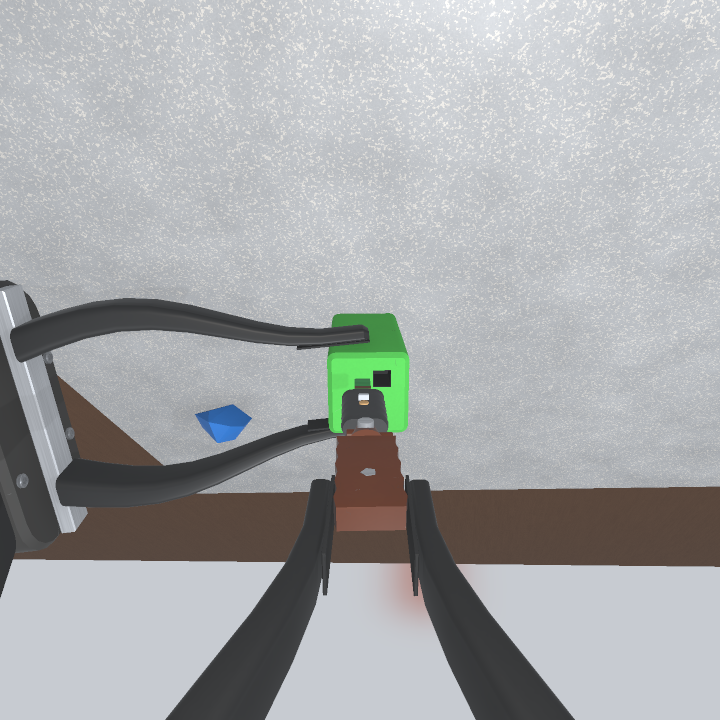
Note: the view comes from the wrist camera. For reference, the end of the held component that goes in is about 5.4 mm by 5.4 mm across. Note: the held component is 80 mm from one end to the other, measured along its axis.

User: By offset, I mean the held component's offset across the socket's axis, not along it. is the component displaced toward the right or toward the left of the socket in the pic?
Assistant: toward the left

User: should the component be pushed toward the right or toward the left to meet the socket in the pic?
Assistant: toward the right

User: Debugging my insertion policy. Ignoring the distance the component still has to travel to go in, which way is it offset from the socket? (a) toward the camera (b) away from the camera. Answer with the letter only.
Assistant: a

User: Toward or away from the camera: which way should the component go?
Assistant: Away from the camera

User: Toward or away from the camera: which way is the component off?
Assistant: Toward the camera
